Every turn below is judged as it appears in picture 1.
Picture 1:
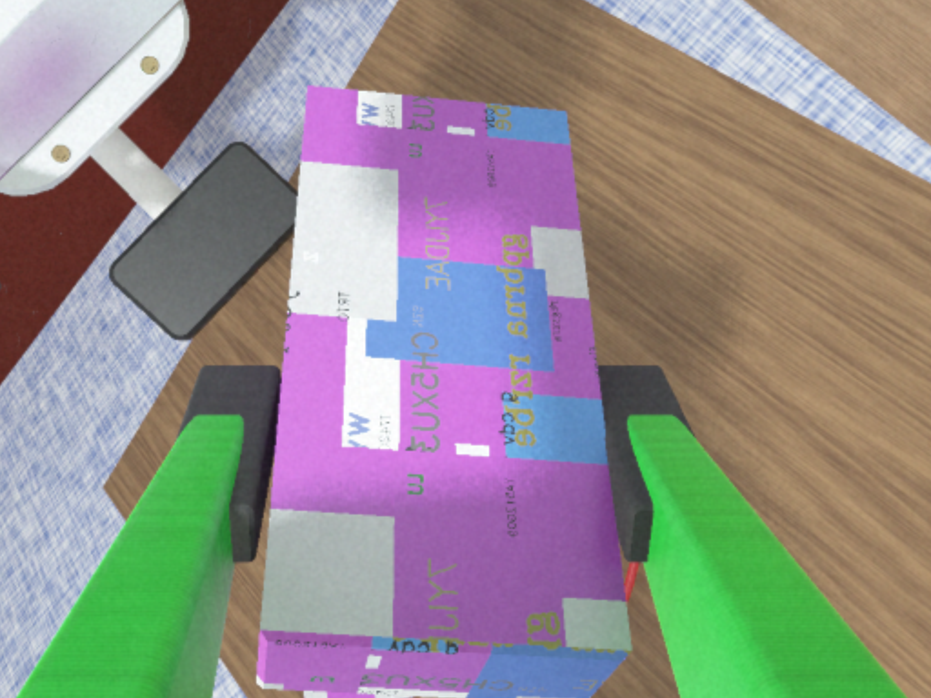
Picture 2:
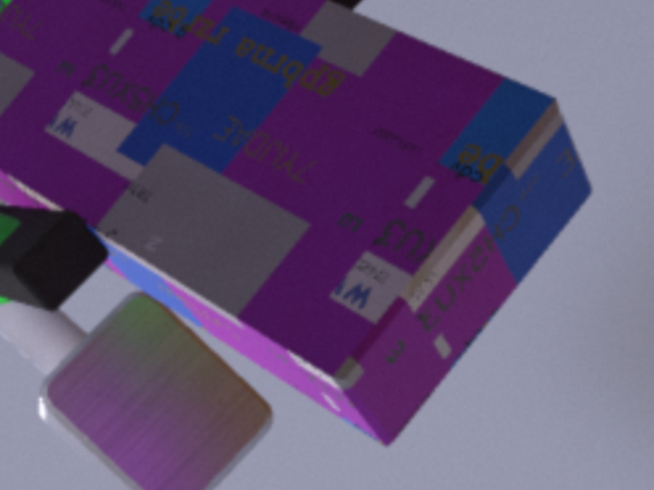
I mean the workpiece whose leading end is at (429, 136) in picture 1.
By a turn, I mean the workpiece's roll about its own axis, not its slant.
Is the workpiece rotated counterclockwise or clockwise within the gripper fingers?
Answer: clockwise
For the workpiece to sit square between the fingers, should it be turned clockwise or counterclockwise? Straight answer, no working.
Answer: counterclockwise
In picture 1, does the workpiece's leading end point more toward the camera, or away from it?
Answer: away
